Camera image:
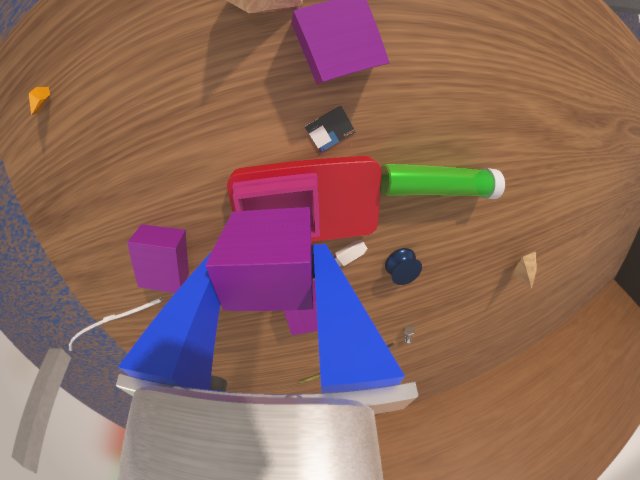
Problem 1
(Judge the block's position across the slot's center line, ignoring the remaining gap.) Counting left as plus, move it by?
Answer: -3.4 mm
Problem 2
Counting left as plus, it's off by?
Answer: 3.4 mm
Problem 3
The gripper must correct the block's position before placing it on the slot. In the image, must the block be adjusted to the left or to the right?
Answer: To the right
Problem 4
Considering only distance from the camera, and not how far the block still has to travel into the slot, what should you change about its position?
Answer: Move it farther from the camera
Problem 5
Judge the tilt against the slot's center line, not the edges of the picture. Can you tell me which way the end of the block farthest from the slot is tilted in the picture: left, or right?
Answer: Left
